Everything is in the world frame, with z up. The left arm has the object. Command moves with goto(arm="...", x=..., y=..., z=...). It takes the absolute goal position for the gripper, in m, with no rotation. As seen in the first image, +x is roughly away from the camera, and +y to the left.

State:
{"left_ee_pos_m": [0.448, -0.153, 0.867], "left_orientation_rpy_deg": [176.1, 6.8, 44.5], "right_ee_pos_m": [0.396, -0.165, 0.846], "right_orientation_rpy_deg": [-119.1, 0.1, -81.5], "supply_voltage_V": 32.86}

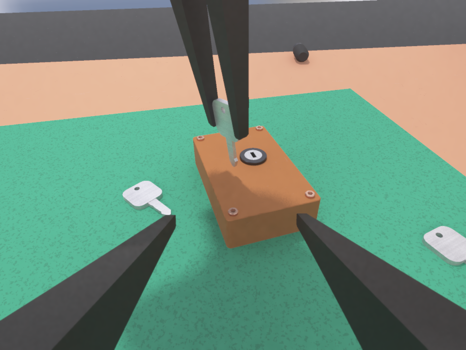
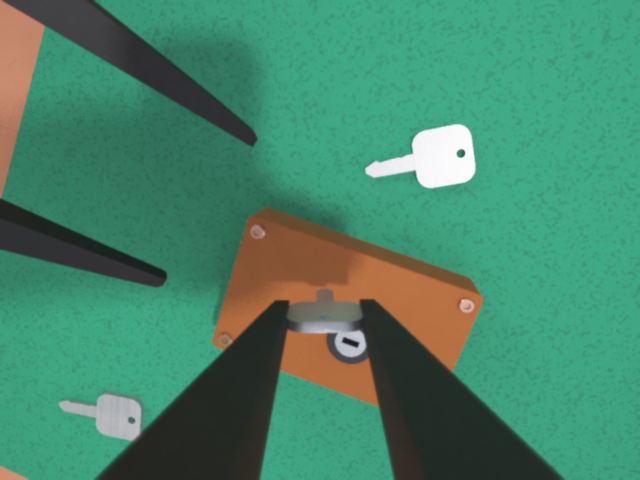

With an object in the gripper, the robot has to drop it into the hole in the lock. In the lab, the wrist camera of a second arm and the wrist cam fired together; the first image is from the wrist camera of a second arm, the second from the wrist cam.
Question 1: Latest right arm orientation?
[-119.1, 0.1, -81.5]
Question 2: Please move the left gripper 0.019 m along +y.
goto(arm="left", x=0.448, y=-0.134, z=0.867)
